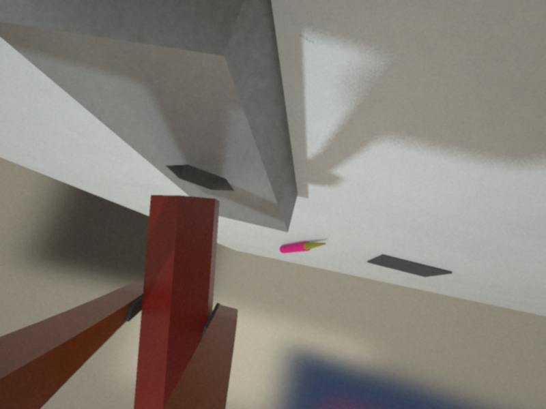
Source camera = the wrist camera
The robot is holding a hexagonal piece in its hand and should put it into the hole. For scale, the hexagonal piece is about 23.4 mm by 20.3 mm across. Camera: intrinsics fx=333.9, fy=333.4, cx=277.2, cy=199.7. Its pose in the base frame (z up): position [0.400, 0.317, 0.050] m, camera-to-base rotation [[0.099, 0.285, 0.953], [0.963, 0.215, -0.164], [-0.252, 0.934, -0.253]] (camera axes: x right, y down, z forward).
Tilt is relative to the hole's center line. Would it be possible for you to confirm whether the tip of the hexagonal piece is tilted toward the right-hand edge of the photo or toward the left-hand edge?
It is tilted toward the left-hand edge.
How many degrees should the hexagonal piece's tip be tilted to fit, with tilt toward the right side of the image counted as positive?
14°
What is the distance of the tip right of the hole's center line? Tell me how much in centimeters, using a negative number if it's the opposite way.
-0.23
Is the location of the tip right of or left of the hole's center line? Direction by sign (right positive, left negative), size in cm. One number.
-0.23
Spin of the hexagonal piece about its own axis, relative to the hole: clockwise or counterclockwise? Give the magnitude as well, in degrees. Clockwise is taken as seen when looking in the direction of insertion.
11° clockwise
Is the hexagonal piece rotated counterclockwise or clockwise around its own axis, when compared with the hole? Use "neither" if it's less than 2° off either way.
Clockwise
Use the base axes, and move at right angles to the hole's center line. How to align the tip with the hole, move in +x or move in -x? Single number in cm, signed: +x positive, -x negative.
-0.04
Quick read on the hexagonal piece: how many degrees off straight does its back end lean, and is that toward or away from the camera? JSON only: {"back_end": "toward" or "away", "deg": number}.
{"back_end": "away", "deg": 7}
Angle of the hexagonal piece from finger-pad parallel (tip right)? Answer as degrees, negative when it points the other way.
-12
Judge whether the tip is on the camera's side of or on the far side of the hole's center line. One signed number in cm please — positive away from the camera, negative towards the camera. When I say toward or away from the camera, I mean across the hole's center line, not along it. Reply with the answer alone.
0.14
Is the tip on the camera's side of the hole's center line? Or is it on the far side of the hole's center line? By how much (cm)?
0.14 cm to the far side
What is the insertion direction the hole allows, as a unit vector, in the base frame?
[0.00, 0.00, -1.00]
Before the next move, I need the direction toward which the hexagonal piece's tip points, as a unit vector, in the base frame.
[-0.21, -0.18, -0.96]
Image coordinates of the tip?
(187, 198)
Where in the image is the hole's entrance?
(201, 178)
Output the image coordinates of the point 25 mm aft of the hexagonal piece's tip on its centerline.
(181, 273)
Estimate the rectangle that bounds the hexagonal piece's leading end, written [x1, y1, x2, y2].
[152, 195, 219, 200]
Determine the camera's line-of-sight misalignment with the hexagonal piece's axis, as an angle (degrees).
86
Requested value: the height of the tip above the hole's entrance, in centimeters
0.76
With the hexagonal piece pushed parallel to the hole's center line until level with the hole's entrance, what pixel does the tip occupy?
(194, 177)
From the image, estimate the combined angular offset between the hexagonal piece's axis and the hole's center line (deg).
16
